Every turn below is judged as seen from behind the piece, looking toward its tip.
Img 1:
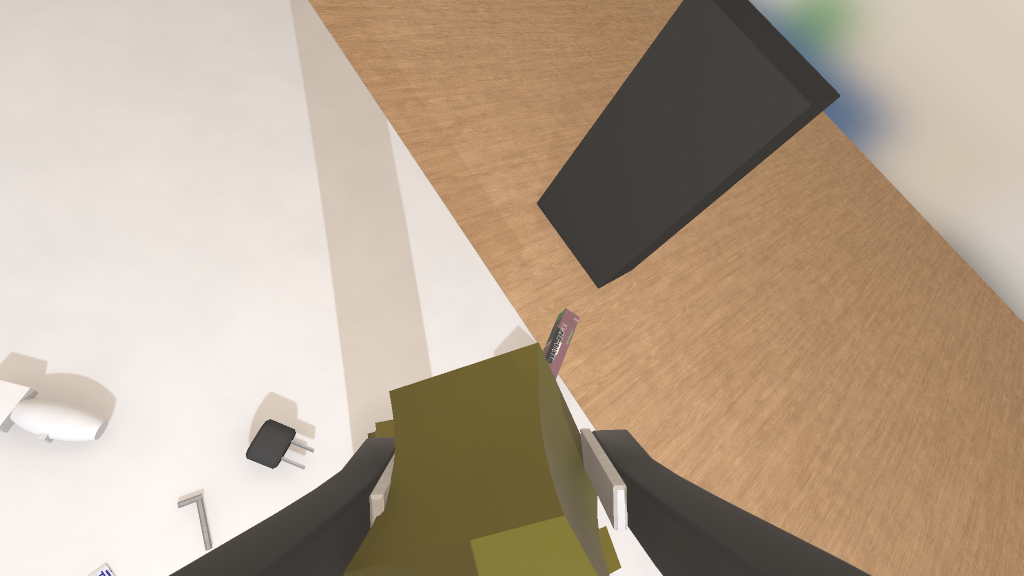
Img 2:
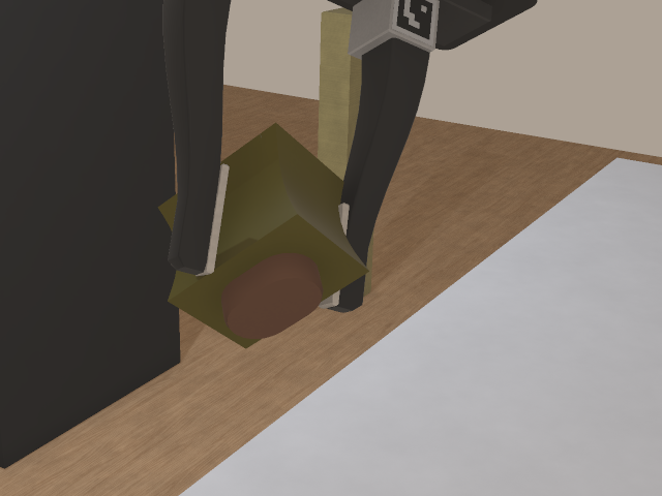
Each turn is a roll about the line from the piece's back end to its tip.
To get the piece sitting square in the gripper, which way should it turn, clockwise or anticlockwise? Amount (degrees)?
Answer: 21° clockwise
